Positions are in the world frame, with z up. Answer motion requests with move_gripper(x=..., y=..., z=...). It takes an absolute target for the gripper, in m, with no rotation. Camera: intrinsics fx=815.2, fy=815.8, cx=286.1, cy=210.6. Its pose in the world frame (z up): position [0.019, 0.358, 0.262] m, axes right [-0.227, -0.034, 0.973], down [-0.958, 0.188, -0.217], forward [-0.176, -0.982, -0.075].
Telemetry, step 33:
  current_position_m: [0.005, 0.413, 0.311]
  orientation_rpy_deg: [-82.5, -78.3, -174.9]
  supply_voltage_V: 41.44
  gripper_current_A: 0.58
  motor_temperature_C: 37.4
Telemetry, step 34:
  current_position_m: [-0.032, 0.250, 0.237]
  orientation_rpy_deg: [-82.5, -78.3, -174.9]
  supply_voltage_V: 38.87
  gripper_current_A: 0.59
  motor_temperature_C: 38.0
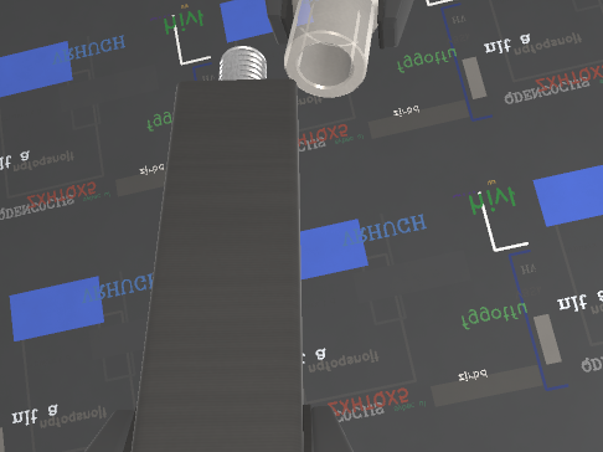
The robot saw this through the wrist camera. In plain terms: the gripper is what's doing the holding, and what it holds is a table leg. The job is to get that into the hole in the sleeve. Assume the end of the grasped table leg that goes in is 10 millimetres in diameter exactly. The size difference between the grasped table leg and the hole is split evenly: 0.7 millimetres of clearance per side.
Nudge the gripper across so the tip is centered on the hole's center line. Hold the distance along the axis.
move_gripper(x=-0.038, y=0.251, z=0.253)
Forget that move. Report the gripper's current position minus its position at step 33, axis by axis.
[-0.037, -0.163, -0.074]
